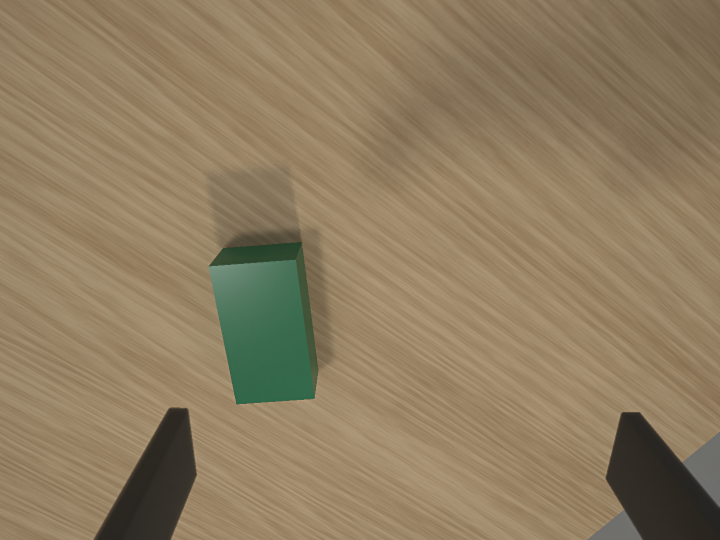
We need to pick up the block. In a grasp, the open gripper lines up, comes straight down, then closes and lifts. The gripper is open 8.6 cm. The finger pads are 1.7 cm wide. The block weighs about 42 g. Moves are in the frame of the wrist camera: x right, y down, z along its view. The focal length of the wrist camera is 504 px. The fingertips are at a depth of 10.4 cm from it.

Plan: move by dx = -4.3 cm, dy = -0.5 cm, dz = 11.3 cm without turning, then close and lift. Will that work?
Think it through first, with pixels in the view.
Open fingertips: (180, 340) and (379, 342)
Their height above the table: 1.0 cm
Way in: clear.
The fingers overlap it by 1.2 cm from their tips.
Width at the pads: 3.4 cm
Once gripped, the pads press on it about 5° from head-on.
Weight: about 42 g
Center of mass: (268, 323), 0.9 cm horizontally from the middle of where it's gripped
The pads can hold that.
Answer: Yes

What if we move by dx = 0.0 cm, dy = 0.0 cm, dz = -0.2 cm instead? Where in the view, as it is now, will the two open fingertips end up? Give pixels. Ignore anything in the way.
(191, 442) and (614, 446)

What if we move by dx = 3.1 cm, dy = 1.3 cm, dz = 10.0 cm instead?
(353, 389) and (564, 391)
